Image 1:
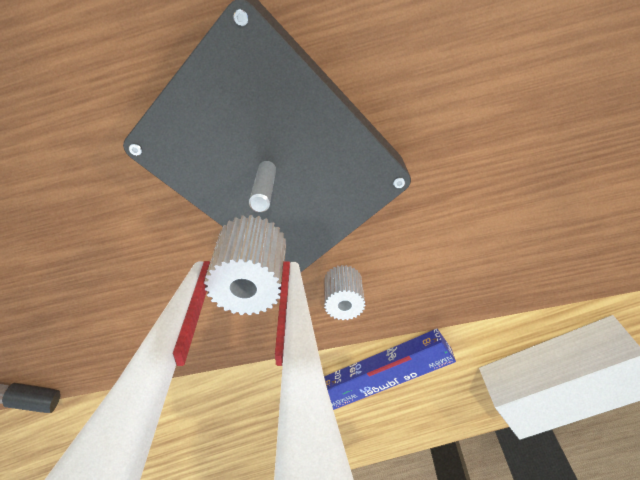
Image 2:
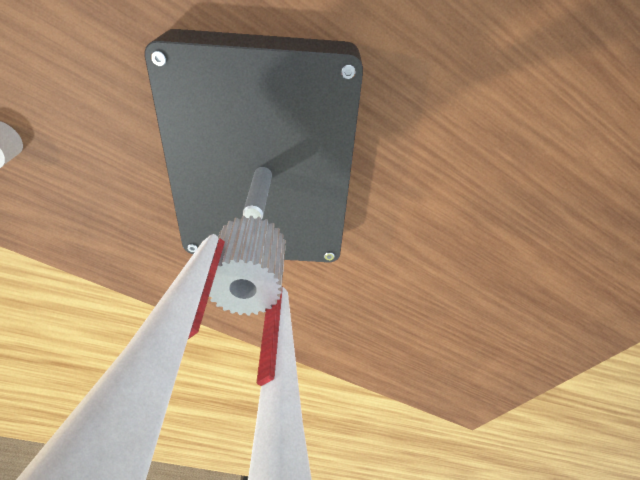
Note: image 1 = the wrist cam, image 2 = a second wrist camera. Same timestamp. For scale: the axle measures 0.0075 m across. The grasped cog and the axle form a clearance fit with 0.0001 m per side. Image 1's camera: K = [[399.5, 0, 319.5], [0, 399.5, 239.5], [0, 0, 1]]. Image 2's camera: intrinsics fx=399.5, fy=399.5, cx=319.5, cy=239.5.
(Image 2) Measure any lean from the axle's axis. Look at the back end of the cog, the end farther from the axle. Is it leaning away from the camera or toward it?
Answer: Toward it
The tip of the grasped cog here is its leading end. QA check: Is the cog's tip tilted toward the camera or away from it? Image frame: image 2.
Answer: The tip is tilted 2.1° away from the camera.
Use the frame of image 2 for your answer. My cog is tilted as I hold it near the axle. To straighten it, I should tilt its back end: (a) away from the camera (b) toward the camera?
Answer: a
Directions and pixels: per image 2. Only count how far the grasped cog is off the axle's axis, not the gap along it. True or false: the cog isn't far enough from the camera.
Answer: True
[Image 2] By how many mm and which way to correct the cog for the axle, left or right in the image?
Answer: 2.2 mm left
